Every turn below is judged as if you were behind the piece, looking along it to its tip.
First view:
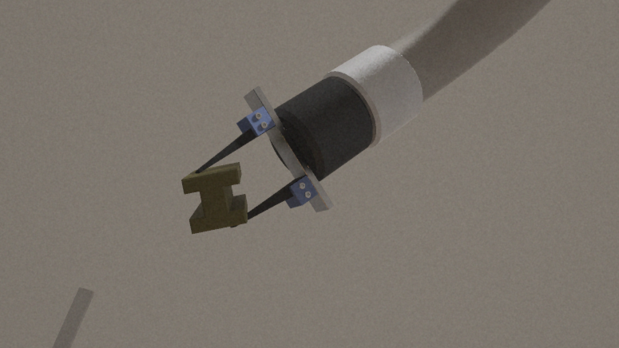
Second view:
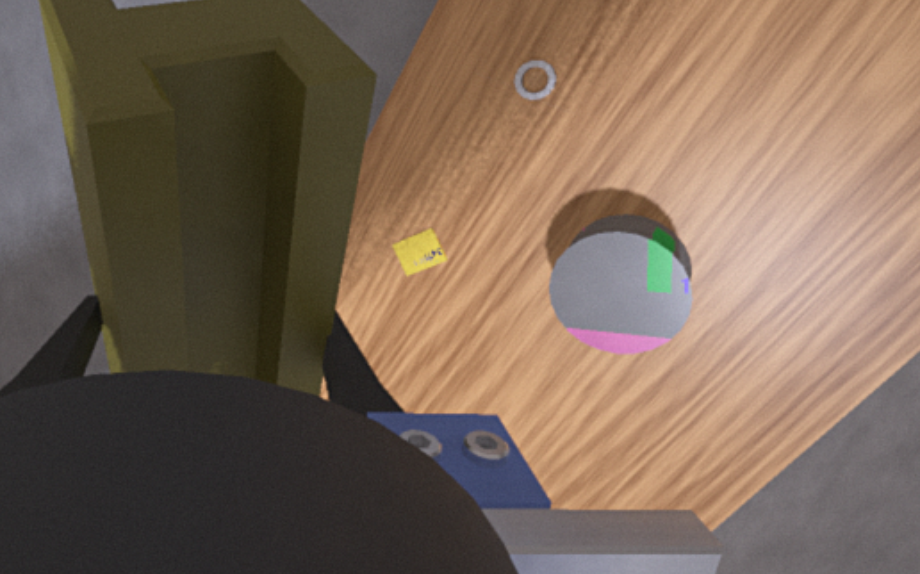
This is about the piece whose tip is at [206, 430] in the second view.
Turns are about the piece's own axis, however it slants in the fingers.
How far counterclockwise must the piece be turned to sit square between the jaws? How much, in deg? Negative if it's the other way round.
-21
